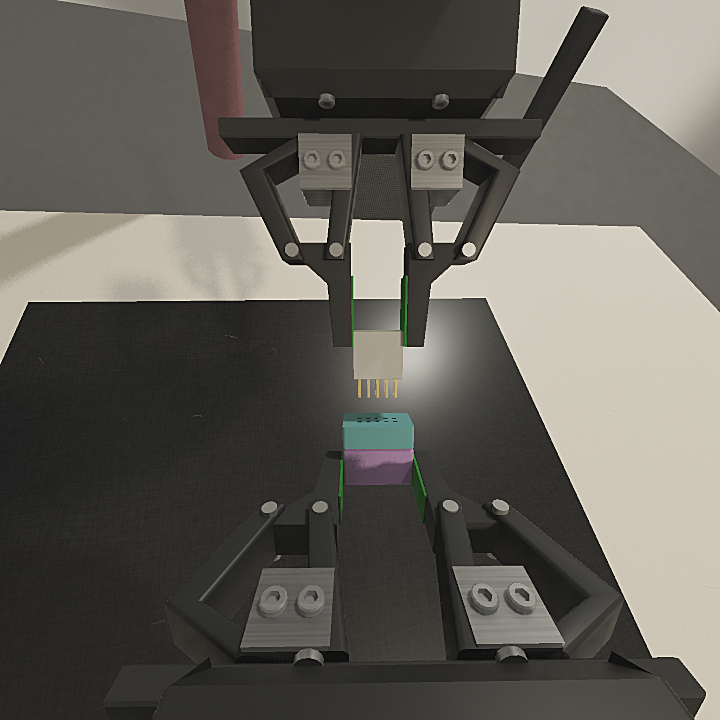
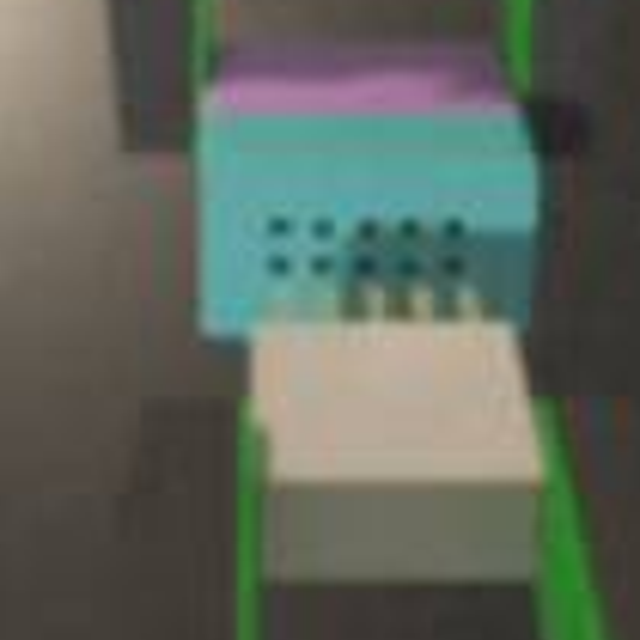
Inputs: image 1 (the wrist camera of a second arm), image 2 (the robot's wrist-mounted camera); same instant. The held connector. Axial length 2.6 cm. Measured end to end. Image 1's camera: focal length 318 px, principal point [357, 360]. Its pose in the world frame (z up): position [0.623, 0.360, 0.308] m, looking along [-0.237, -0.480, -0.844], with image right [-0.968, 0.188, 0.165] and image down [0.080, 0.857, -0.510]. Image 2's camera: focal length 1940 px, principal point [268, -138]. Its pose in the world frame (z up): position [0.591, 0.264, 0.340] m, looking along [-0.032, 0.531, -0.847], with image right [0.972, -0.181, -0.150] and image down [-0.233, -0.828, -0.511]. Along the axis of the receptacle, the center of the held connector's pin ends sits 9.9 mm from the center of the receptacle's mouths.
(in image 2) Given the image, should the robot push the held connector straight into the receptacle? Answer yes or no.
Yes. It's lined up and straight, so slide it straight in.

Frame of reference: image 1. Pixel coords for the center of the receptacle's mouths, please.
[377, 419]

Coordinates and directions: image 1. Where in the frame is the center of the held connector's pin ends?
[377, 395]

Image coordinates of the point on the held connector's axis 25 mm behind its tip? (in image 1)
[377, 332]

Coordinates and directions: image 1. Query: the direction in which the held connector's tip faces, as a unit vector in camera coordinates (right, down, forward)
[0.00, 0.99, 0.16]

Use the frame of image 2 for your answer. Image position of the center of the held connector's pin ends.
[374, 313]

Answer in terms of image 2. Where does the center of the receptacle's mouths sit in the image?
[367, 248]

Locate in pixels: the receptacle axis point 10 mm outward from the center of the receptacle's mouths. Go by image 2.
[374, 314]

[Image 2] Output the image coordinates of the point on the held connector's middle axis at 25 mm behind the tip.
[396, 521]

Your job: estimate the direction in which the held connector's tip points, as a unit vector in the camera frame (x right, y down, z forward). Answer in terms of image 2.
[-0.01, -0.32, 0.95]

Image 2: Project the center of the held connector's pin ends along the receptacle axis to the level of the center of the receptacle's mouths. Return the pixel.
[367, 248]

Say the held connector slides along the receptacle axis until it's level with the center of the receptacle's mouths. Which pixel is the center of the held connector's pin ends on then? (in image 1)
[377, 419]
